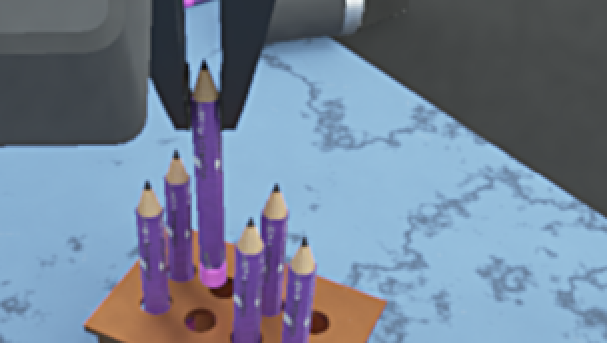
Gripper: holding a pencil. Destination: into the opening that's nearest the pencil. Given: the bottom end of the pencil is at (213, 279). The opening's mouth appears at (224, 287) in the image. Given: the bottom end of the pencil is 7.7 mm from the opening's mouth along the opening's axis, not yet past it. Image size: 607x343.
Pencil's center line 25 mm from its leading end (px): (210, 227)
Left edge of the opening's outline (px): (208, 287)
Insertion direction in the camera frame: [-0.02, 0.67, 0.74]
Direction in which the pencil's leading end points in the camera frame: [0.00, 0.66, 0.75]
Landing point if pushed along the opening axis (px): (213, 294)
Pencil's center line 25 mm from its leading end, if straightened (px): (212, 227)
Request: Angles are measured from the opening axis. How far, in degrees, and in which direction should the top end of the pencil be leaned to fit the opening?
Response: 2° to the right
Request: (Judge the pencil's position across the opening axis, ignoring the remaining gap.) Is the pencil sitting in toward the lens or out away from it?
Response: in
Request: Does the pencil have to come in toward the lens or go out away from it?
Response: out
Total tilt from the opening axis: 2 degrees
